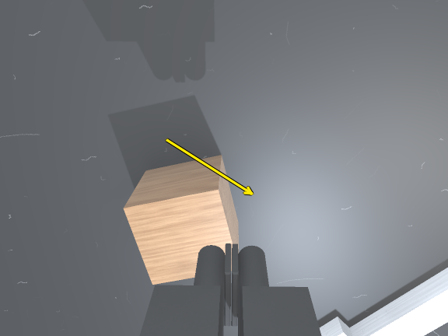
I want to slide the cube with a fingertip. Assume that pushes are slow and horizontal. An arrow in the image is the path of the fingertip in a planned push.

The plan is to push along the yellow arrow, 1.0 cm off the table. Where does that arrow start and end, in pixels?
From (167, 140) to (251, 193)

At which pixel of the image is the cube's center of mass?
(188, 216)

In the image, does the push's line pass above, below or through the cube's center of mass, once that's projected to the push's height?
Above it

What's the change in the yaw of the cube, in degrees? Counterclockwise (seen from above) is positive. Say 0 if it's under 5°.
-24
